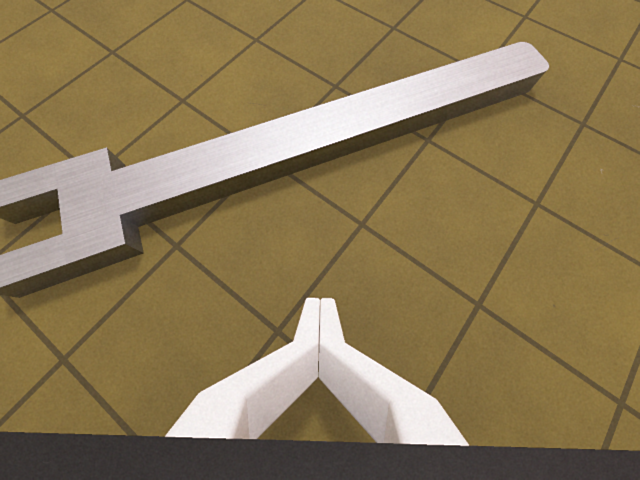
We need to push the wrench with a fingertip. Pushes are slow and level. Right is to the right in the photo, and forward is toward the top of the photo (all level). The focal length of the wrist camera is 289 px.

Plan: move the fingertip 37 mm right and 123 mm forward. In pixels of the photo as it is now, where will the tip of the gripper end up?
[399, 43]

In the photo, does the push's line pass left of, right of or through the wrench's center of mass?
Right of it

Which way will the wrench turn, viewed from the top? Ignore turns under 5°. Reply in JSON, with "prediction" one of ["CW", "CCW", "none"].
{"prediction": "CCW"}

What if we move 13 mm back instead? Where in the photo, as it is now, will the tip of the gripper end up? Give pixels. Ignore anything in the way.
[319, 360]

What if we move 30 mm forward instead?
[319, 227]

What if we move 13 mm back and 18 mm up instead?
[319, 361]

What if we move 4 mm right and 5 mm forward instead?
[331, 298]
